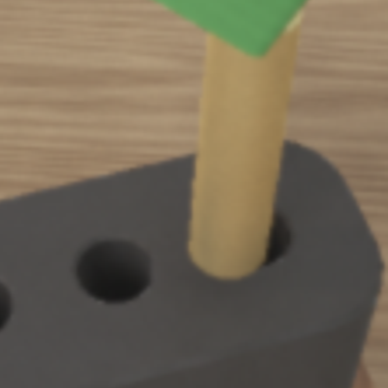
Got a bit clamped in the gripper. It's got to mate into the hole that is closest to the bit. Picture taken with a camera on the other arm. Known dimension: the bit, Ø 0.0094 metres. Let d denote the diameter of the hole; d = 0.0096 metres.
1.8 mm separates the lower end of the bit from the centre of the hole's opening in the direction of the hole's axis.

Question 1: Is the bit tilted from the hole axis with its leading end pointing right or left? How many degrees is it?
0°
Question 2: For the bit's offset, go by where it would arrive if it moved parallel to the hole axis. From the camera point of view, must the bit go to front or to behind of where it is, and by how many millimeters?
To behind, 4.7 mm
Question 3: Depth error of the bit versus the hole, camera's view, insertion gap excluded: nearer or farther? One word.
nearer
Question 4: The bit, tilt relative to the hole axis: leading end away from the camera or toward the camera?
Toward
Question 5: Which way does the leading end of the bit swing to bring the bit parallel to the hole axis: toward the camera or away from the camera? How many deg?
Away, 4°
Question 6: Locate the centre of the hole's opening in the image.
(252, 233)
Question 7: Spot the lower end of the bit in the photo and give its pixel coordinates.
(226, 252)
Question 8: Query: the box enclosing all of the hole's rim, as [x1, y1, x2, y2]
[214, 203, 290, 264]
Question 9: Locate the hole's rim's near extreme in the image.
(248, 264)
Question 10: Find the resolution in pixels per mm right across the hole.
8.0
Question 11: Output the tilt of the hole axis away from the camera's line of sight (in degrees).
36°
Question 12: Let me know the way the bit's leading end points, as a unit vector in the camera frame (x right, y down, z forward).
[-0.01, 0.63, 0.77]
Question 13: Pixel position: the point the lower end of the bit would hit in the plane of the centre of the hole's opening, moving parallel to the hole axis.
(225, 261)
